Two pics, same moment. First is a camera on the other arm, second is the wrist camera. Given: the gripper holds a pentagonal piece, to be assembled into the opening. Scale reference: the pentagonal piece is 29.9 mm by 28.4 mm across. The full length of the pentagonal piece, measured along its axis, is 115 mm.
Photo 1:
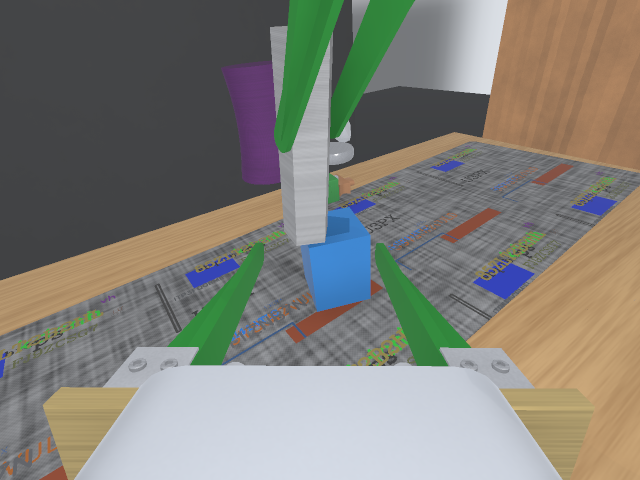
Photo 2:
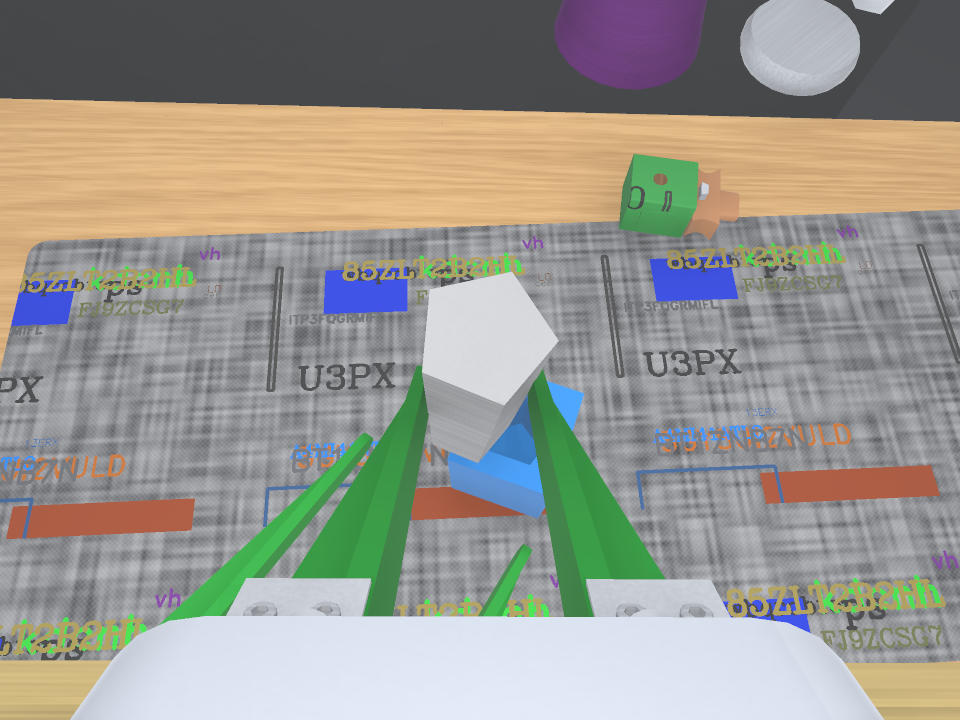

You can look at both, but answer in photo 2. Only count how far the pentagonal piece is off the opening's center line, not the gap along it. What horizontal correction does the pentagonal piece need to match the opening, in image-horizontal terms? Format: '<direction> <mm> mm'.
right 18.9 mm
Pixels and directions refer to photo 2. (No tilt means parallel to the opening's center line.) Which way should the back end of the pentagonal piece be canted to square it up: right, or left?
It should be canted left.
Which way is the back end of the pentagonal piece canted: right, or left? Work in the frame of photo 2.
It's canted right.
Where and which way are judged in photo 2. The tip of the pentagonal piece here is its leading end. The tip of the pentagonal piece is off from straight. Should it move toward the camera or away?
toward
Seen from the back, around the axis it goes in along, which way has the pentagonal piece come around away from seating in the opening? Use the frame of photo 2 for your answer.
Clockwise
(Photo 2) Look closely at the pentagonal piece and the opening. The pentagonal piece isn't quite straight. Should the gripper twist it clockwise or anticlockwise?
anticlockwise
